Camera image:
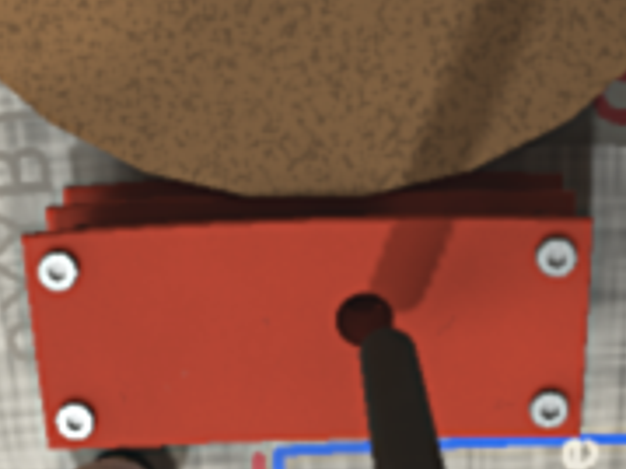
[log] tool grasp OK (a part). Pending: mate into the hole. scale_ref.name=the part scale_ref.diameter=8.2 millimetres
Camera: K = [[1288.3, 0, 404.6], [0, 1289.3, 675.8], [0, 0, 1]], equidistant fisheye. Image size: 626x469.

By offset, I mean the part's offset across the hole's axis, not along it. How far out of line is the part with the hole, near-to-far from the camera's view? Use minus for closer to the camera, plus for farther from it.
+0.9 mm
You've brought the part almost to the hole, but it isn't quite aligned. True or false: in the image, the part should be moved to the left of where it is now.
True
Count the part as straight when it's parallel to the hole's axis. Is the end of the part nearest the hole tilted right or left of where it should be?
left
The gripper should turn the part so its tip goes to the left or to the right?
So the tip goes to the right.
